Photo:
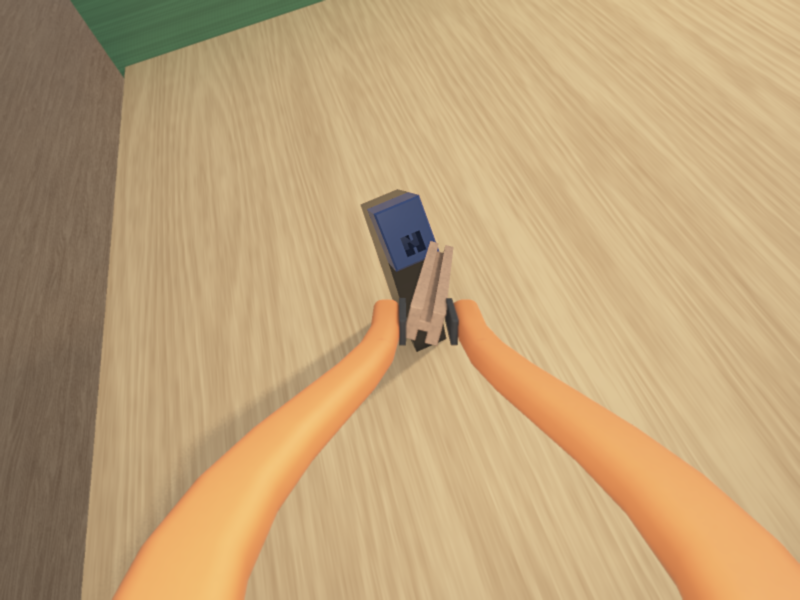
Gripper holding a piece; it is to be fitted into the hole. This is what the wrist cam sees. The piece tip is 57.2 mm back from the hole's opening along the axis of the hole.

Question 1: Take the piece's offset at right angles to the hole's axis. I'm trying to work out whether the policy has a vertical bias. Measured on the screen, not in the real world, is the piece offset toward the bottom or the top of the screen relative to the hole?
Top
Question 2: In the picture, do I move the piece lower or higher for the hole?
Move it lower in the picture.
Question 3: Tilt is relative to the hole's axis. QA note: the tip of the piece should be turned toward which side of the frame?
Left
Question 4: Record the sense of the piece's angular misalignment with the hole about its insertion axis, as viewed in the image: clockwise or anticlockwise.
clockwise
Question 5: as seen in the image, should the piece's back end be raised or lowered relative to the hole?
it should be raised.
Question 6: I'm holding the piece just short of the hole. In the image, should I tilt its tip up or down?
Down
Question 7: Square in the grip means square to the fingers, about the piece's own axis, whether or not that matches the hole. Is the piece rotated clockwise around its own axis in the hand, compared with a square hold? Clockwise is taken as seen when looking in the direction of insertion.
yes
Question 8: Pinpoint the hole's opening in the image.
(413, 243)
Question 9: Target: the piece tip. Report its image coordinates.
(439, 255)
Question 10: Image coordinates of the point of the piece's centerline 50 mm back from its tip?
(430, 296)
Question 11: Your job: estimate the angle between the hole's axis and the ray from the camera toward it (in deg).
15.1°
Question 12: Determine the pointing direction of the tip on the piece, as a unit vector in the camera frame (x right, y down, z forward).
[0.13, -0.35, 0.93]
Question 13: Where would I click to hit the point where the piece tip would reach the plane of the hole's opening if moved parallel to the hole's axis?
(410, 235)
